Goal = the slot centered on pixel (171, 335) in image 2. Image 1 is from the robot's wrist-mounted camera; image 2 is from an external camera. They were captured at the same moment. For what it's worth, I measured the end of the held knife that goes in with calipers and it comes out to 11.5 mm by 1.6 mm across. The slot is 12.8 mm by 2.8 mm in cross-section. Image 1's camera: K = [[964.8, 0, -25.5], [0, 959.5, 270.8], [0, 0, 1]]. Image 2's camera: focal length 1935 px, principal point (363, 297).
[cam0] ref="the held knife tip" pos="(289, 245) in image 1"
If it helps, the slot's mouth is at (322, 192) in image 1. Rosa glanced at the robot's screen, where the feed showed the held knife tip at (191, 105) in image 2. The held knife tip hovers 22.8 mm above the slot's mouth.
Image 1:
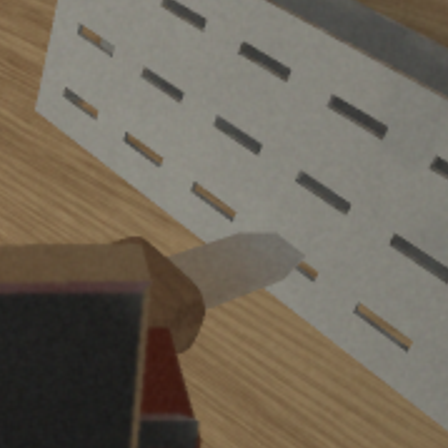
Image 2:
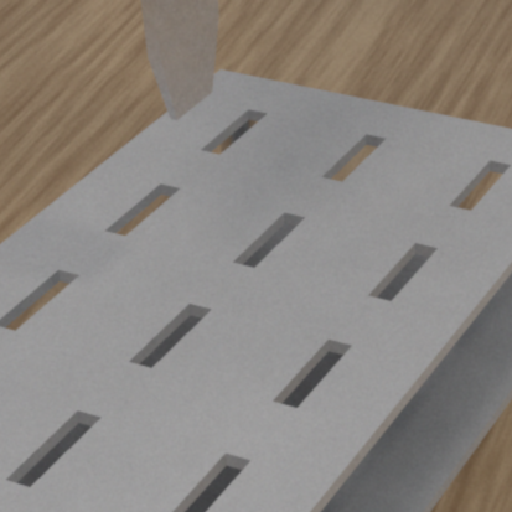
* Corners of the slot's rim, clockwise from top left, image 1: (299, 169), (351, 204), (346, 215), (294, 181)
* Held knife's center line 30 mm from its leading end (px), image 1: (169, 289)
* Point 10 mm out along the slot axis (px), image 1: (290, 205)
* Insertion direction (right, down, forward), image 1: [0.80, -0.29, 0.52]
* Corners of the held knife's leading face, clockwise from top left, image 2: (170, 119), (206, 90), (212, 91), (177, 120)
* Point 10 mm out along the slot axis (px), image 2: (165, 254)
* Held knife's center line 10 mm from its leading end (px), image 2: (182, 18)
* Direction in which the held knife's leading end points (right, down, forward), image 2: [0.05, 0.84, 0.53]
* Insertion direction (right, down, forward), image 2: [0.01, 0.85, 0.53]
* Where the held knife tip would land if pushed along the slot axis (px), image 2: (202, 289)
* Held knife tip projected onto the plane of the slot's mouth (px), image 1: (366, 212)
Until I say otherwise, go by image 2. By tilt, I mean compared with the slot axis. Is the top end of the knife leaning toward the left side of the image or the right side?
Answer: Left side
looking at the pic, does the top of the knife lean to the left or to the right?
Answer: left
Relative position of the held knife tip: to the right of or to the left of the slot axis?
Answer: Right
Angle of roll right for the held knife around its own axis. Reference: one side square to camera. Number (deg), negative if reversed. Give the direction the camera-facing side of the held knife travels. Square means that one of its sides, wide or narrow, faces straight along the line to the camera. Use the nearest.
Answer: -34
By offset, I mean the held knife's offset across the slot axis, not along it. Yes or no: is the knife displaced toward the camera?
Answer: No
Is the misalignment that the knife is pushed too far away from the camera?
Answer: Yes
